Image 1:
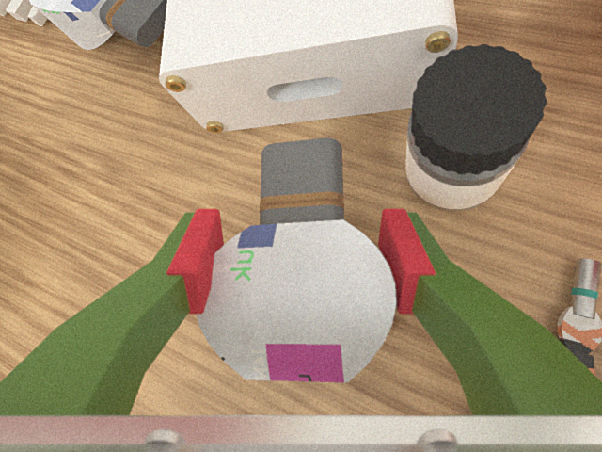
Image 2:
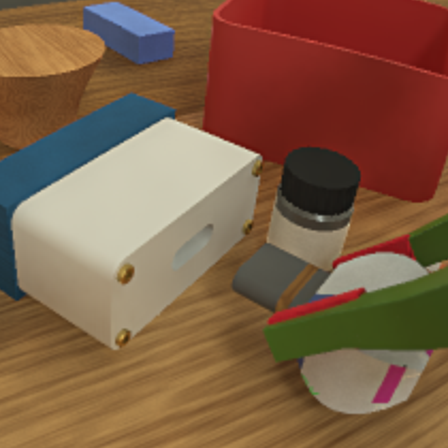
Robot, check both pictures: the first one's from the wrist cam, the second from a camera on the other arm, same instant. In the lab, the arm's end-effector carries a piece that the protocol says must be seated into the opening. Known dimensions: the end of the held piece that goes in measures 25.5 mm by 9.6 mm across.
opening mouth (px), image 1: [304, 89]
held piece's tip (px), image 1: [301, 147]
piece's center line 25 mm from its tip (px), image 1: [301, 224]
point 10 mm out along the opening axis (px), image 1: [304, 116]
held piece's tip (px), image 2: [250, 265]
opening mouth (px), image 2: [193, 246]
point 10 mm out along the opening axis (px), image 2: [216, 258]
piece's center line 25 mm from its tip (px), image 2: [314, 299]
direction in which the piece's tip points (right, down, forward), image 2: [-0.76, -0.43, 0.49]
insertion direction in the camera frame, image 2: [-0.76, -0.43, 0.49]
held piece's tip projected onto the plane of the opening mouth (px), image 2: [194, 237]
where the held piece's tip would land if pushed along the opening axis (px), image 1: [301, 82]
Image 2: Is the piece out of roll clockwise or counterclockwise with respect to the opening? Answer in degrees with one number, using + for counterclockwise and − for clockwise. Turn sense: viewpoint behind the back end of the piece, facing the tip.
-1
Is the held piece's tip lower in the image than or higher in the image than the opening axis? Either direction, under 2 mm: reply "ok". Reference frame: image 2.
higher
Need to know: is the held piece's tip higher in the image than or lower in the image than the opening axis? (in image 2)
higher
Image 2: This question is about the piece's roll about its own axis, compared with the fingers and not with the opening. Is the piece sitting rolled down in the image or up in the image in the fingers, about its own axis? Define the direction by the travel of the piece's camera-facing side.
down
